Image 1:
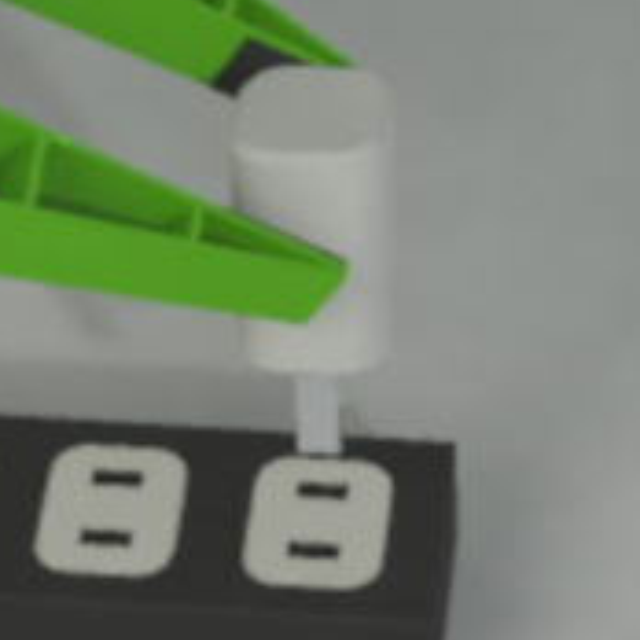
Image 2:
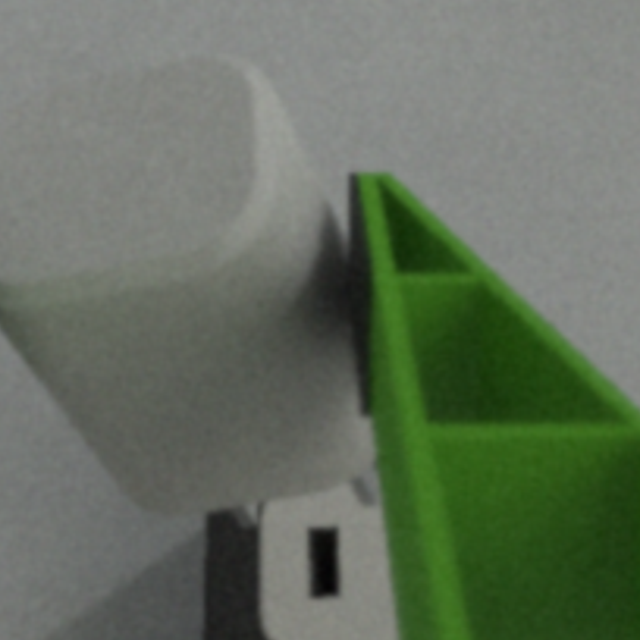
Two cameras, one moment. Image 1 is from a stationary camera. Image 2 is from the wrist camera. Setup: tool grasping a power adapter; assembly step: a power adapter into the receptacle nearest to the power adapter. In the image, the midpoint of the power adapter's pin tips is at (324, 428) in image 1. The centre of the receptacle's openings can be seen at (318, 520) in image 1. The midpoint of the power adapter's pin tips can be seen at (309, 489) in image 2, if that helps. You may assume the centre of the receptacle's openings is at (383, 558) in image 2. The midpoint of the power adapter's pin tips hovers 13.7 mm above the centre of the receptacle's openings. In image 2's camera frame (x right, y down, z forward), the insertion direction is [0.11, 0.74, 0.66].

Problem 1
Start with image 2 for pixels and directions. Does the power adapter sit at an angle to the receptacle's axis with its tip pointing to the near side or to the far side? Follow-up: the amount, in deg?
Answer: 0 degrees

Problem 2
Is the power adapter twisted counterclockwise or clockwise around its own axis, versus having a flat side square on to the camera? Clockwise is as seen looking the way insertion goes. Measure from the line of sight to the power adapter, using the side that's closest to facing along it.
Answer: clockwise

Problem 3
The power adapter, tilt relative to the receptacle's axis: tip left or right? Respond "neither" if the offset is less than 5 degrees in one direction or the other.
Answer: right

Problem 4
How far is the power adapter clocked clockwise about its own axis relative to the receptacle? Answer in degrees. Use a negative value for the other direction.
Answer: 0

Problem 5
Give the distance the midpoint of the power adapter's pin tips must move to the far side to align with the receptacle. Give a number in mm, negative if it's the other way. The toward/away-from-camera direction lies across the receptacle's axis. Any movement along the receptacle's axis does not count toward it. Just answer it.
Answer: -1.4

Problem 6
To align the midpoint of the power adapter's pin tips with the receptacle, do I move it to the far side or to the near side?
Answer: near side
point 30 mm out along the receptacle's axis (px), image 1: (311, 384)
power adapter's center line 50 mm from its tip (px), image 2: (138, 210)
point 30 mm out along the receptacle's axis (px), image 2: (363, 403)
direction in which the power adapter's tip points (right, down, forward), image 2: [0.32, 0.69, 0.65]
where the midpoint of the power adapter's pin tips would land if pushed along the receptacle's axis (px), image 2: (321, 556)
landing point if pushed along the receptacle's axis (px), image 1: (327, 489)
